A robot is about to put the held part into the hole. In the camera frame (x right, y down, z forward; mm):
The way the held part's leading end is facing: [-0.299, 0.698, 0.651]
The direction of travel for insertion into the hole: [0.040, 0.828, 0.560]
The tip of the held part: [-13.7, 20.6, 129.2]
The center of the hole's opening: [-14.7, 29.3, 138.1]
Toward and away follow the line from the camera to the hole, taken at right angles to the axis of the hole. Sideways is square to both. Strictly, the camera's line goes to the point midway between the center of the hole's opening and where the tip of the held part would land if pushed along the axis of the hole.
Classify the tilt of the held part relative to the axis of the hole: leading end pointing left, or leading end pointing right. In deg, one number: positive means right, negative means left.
-18
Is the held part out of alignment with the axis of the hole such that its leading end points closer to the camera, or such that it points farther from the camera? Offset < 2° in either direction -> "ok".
farther
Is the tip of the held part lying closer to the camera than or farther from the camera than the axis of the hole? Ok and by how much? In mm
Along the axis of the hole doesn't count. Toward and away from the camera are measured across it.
closer, 2.7 mm
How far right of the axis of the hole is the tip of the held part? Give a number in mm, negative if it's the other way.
1.0
